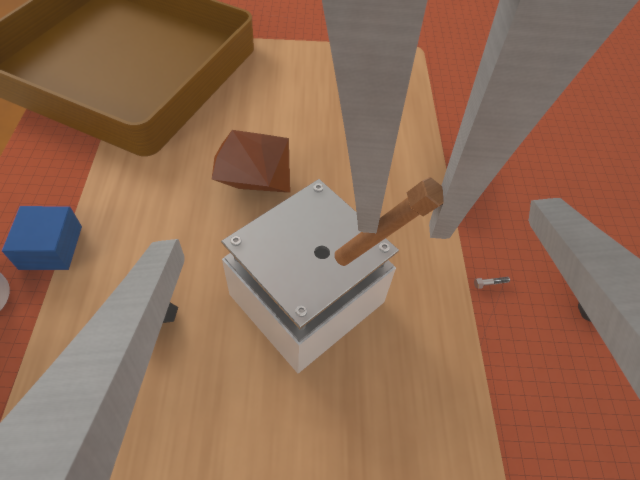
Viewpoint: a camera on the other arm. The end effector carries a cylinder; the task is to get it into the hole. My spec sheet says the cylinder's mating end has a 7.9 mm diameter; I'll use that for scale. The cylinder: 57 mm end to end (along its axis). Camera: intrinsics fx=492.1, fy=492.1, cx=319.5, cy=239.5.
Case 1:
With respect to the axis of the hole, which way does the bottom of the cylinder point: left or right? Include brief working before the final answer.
Bottom at (341, 257)
50 mm back along its center line: (421, 200)
If it were straight, that would be at (353, 182)
The difference has a component of 70.6 px right
At about 2.8 px/mm, that's 70.6 / 2.8 = 25.2 mm
Its tail end leans asin(25.2 / 50) = 30° that way, so its bottom points left
Answer: left
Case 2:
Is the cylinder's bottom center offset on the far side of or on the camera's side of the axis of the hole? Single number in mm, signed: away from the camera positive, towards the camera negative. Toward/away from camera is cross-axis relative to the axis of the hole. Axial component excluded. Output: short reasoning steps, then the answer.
Bottom at (341, 257), hole at (322, 252)
Gap along the axis ≈ 28.6 mm
Pushed straight in, it lands at (336, 289)
Its miss has a component of 34.6 px towards the camera
Scale that way ≈ 1.73 px/mm
Offset = 34.6 / 1.73 = 20.0 mm
Answer: -20.0
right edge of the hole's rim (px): (330, 253)
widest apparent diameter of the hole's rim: 16 px
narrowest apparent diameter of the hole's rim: 13 px
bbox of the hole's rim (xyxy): [314, 245, 330, 259]
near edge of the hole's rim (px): (321, 259)
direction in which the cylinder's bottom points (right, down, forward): [-0.55, 0.44, 0.71]
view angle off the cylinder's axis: 45°
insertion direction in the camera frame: [-0.05, 0.56, 0.83]
